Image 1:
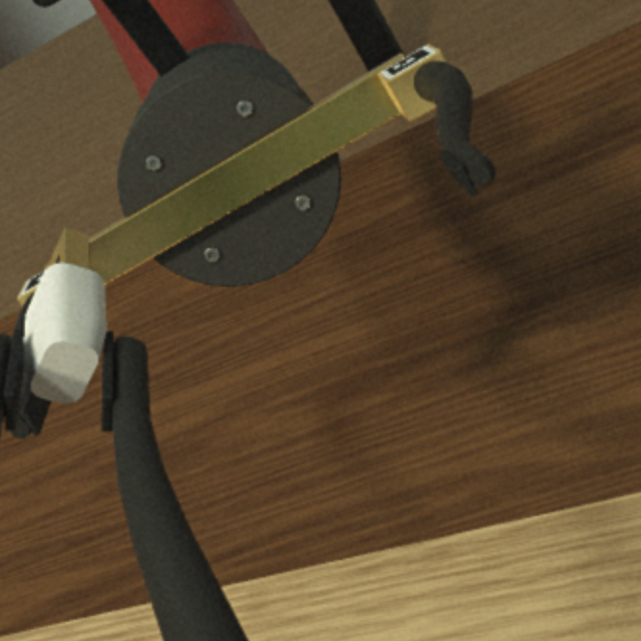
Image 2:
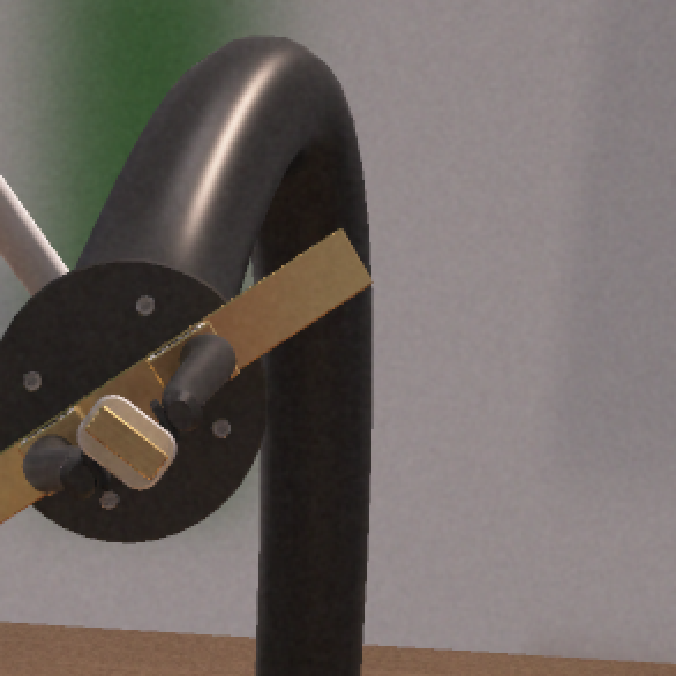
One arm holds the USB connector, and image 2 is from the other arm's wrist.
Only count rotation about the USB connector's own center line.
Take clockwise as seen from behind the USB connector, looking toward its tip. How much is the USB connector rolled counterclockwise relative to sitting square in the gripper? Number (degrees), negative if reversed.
-19.9
